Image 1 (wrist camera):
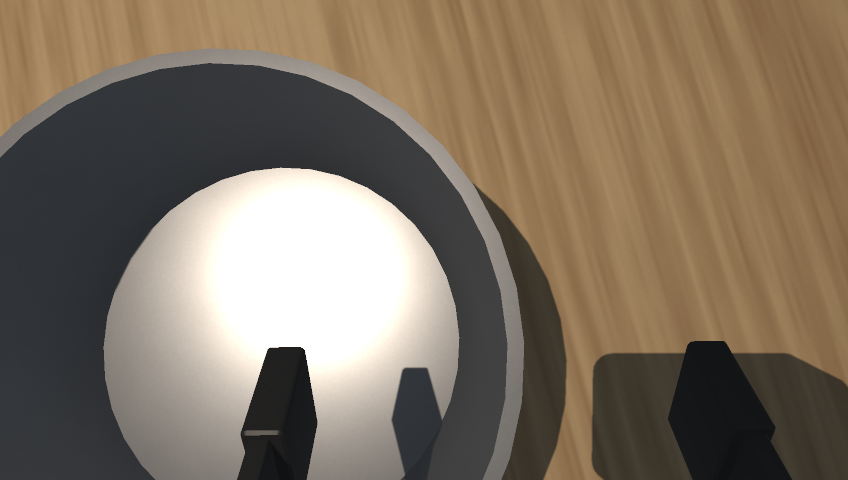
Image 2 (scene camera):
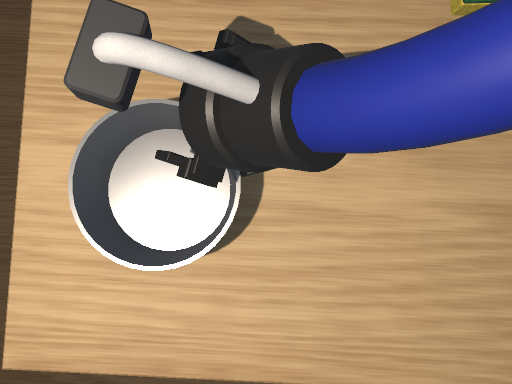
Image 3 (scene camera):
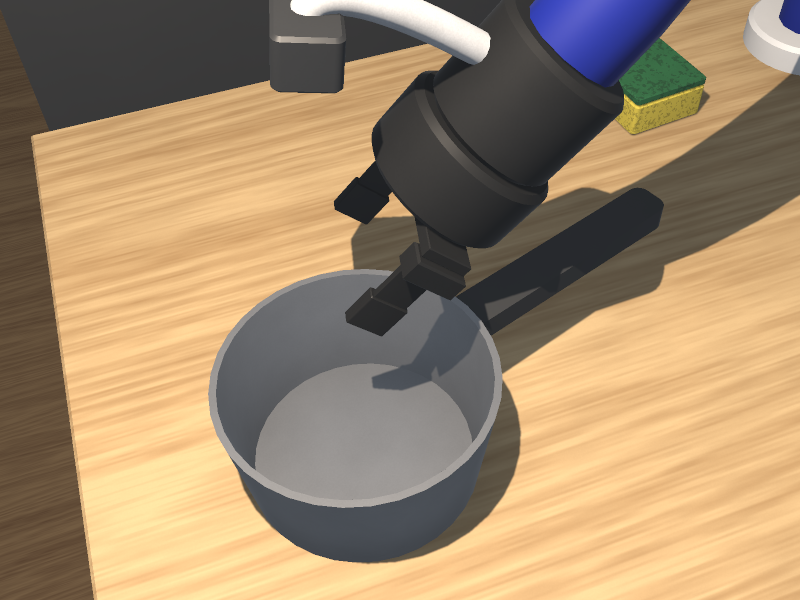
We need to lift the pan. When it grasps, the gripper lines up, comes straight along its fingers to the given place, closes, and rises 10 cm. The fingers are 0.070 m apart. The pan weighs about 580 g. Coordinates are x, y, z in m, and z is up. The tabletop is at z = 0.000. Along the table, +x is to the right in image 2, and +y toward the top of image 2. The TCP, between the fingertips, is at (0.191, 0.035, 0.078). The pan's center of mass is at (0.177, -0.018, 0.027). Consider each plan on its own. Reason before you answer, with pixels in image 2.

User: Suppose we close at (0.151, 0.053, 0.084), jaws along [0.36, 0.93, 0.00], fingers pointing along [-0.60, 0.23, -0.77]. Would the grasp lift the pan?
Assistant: Open fingertips: (109, 127) and (144, 43)
Their height above the table: 0.084 m
Way in: clear.
Between the pads: nothing. They close 0.014 m short of it.
Answer: No.

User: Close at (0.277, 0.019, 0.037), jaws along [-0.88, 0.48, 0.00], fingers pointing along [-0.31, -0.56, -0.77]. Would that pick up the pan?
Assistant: Open fingertips: (253, 121) and (325, 160)
Their height above the table: 0.037 m
Way in: a finger hits the pan at (353, 118).
Answer: No.
